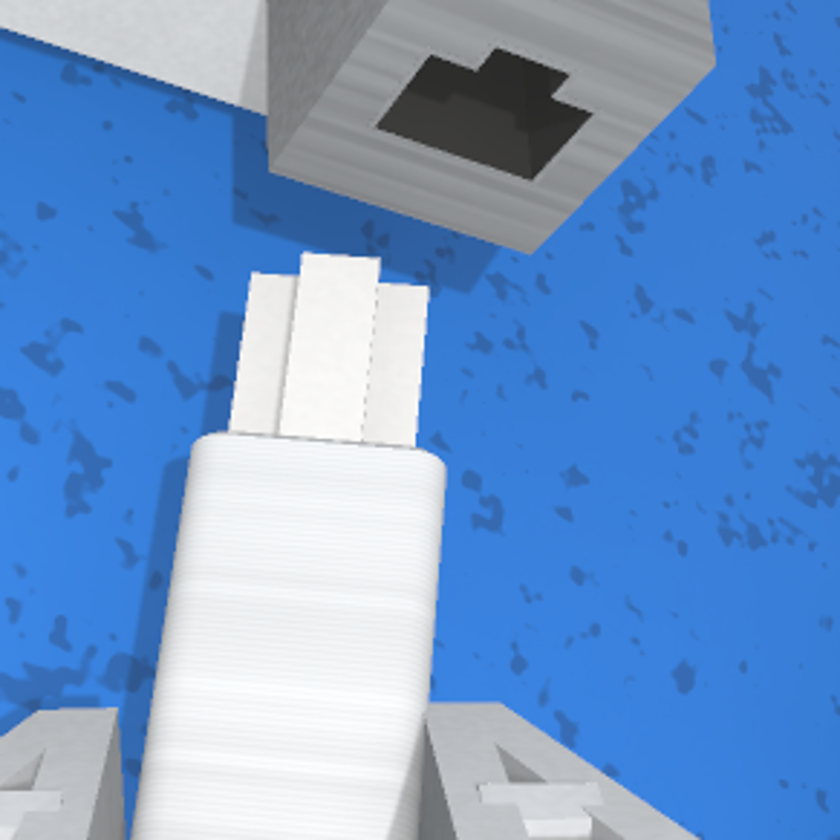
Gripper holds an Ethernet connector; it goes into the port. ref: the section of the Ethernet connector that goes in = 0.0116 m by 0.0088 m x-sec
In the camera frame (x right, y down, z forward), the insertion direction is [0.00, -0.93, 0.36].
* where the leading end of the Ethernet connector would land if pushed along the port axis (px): (336, 206)
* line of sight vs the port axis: 49°

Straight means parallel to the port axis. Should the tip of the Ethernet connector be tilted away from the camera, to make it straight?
No

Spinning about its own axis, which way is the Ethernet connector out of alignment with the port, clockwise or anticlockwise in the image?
It's out anticlockwise.

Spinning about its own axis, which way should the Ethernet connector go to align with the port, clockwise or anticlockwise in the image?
It should go clockwise.
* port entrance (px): (483, 120)
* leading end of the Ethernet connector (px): (338, 311)

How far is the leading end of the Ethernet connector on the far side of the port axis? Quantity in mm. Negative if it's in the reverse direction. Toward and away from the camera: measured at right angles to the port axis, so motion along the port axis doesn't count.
+7.3

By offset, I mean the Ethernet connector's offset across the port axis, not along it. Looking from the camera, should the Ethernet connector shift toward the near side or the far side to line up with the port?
Near side
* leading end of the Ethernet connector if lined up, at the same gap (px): (490, 229)
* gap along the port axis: 8.5 mm
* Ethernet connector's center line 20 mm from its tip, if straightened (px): (345, 578)
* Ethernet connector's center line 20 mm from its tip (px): (309, 561)
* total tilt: 9°
